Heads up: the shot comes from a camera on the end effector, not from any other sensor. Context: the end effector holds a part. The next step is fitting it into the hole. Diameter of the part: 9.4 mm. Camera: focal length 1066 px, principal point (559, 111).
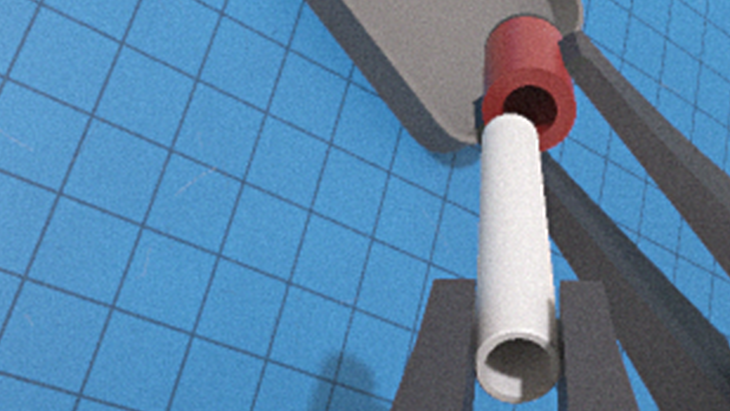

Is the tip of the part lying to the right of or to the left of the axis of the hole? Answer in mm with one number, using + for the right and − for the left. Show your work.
Tip at (509, 140), hole at (529, 111)
Gap along the axis ≈ 6.6 mm
Pushed straight in, it lands at (509, 124)
Its miss has a component of 20.7 px to the left
Scale that way ≈ 5.83 px/mm
Offset = 20.7 / 5.83 = 3.6 mm
Answer: -3.6

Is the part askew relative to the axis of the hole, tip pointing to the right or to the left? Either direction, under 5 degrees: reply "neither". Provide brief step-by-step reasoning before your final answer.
Tip at (509, 140)
50 mm back along its center line: (515, 286)
If it were straight, that would be at (514, 313)
The difference has a component of 2.1 px to the right
At about 8.14 px/mm, that's 2.1 / 8.14 = 0.3 mm
Its back end leans asin(0.3 / 50) = 0° that way
Answer: neither

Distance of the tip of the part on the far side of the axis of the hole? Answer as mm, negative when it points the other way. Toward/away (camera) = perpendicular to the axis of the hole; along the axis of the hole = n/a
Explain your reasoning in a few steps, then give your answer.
Tip at (509, 140), hole at (529, 111)
Gap along the axis ≈ 6.6 mm
Pushed straight in, it lands at (509, 124)
Its miss has a component of 12.4 px further from the camera
Scale that way ≈ 5.32 px/mm
Offset = 12.4 / 5.32 = 2.3 mm
Answer: 2.3

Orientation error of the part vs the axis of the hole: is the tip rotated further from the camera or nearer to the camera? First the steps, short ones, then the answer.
If it were straight, the part would be seen about 25° from end-on
It's seen about 21° from end-on
Its back end leans 25 - 21 = 4° nearer to the camera, so its tip points further from the camera
Answer: Further

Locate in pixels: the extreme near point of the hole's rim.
(528, 85)

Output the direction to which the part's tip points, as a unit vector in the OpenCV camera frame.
[-0.06, -0.33, 0.94]

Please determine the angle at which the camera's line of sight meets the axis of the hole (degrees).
24 degrees
